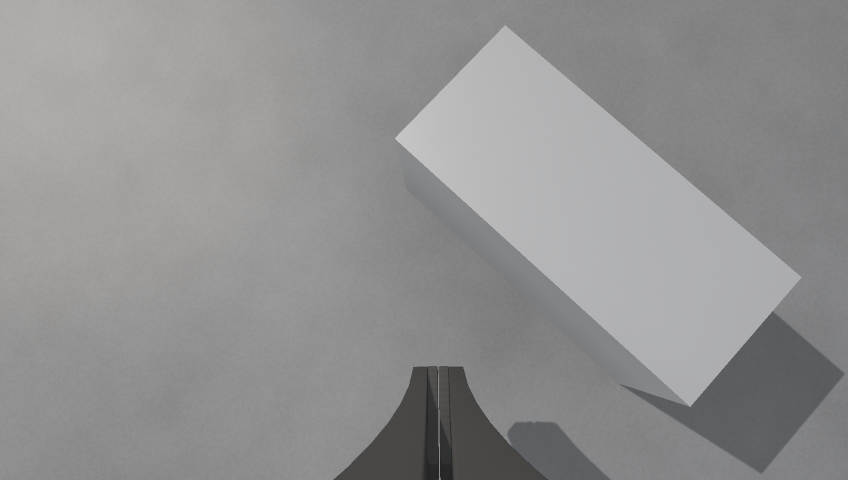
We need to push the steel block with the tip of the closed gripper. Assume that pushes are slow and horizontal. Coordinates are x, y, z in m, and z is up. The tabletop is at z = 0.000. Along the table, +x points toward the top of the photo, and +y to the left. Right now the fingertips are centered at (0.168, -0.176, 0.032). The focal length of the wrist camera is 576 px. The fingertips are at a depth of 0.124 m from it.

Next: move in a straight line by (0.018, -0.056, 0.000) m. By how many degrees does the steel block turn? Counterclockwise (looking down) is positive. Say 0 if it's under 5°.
31

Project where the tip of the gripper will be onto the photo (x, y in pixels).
(695, 289)

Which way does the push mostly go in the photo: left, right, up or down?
right

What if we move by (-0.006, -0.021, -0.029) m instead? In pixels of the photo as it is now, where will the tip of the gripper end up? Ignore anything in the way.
(517, 388)

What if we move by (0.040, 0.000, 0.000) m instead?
(437, 192)

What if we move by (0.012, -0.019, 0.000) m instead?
(526, 315)

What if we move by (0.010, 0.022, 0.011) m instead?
(328, 325)

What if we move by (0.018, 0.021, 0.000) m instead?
(342, 292)
